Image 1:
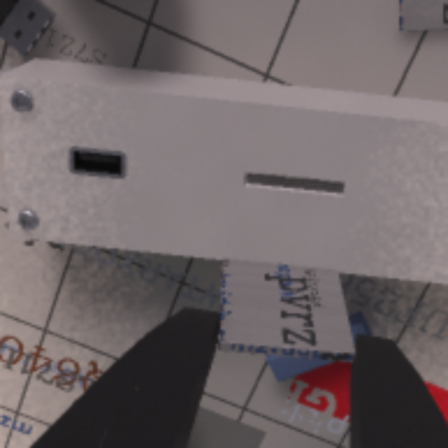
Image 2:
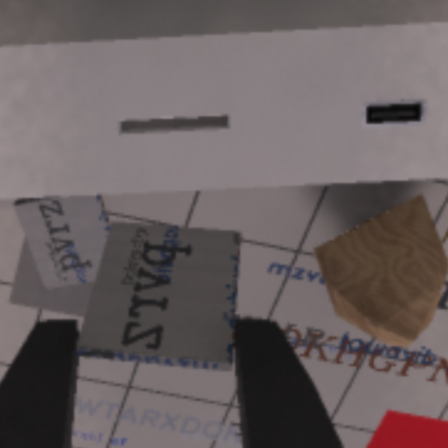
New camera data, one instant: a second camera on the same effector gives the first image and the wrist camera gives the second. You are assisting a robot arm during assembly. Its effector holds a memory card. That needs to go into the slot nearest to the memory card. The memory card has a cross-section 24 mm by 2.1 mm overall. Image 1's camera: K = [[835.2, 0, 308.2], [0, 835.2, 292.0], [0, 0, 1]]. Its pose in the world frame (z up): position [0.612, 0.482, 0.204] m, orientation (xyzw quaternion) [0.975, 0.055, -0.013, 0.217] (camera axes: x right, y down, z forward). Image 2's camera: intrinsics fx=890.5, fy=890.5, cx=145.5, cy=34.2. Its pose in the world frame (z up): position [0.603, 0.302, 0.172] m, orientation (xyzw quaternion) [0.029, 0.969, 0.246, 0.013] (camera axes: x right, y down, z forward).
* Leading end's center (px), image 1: [280, 267]
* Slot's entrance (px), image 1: [295, 184]
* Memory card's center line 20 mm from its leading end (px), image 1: [284, 316]
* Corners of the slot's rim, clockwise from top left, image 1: [246, 173], [344, 183], [343, 194], [245, 184]
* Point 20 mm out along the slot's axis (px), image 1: [289, 210]
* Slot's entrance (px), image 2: [173, 124]
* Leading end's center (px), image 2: [176, 230]
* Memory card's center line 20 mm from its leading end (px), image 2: [162, 305]
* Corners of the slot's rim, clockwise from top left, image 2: [119, 122], [227, 116], [227, 126], [120, 132]
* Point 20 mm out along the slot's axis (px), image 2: [175, 178]
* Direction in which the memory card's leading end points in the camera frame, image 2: [0.14, -0.42, 0.89]
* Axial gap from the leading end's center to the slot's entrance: 42 mm
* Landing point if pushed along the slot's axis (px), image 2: [172, 106]
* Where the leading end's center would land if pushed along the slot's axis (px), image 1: [293, 202]
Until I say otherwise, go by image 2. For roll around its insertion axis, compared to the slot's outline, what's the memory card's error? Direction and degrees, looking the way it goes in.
Clockwise 3°
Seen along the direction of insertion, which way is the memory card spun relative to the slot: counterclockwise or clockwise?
It's spun clockwise.
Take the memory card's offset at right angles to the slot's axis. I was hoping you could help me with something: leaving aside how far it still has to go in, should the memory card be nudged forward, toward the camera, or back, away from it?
back
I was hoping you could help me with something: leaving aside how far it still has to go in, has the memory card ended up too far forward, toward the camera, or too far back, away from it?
forward
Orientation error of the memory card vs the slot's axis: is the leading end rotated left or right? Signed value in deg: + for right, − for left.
7
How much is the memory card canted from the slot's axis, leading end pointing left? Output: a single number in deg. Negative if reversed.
-7
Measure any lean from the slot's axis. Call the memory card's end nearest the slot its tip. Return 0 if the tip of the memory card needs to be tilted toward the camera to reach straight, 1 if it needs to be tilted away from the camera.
0
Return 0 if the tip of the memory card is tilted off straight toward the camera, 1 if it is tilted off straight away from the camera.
1
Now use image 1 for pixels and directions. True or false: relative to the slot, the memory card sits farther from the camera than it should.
True
